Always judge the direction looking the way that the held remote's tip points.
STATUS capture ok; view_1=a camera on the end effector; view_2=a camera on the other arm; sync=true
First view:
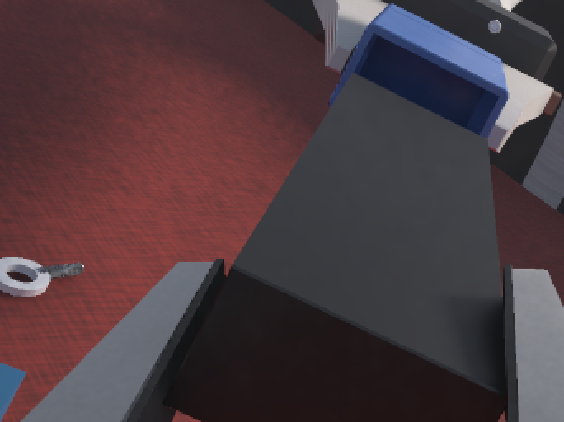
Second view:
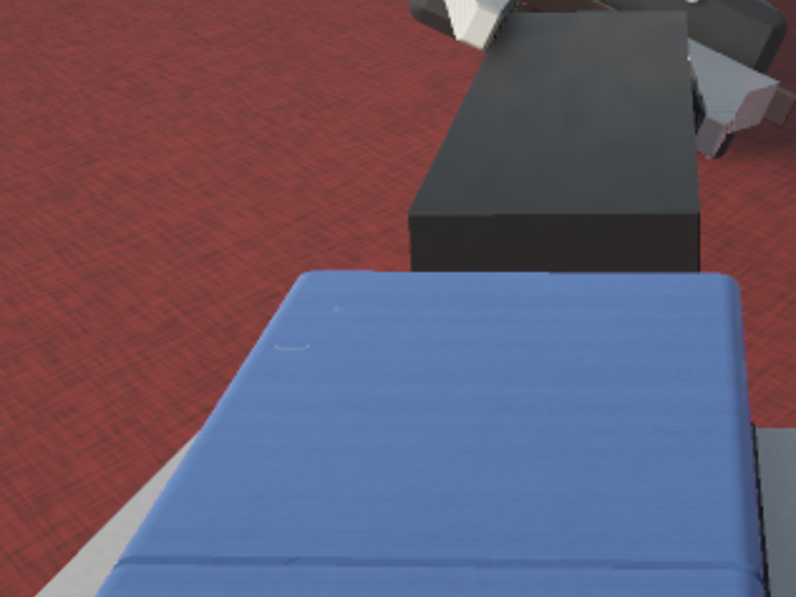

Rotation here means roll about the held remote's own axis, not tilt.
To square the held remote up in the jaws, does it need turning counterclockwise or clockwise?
Counterclockwise
